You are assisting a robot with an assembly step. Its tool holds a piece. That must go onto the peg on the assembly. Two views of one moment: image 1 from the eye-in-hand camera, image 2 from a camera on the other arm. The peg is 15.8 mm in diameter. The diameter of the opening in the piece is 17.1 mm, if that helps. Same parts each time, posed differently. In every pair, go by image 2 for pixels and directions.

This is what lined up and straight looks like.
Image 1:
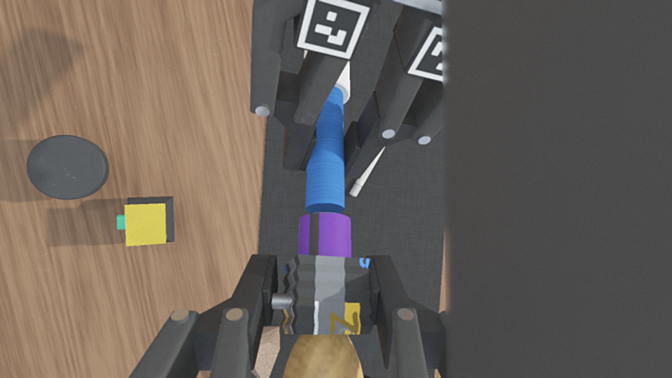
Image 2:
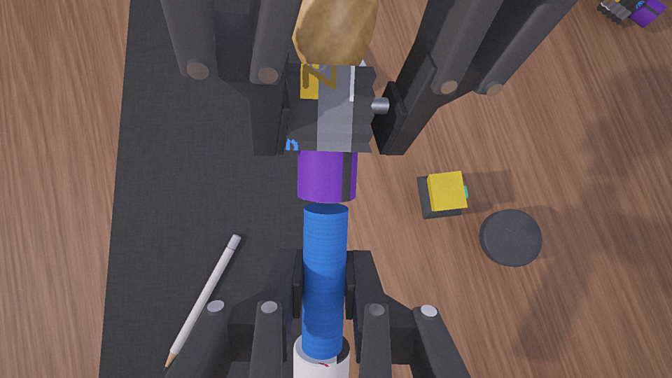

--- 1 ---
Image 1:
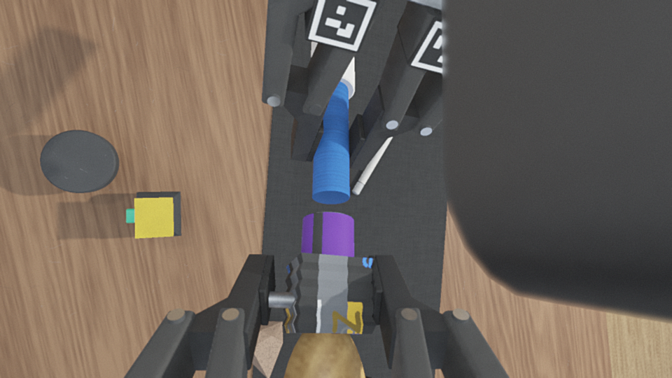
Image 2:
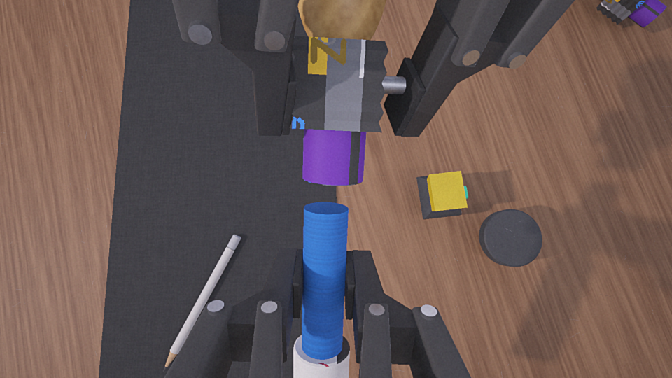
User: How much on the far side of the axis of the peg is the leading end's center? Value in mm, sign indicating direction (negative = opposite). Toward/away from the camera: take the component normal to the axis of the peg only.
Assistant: -3.1
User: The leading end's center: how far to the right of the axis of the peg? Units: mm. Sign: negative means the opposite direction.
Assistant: 1.9
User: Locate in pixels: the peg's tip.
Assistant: [326, 207]
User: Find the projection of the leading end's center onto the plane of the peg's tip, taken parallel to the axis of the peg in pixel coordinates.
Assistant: [331, 210]
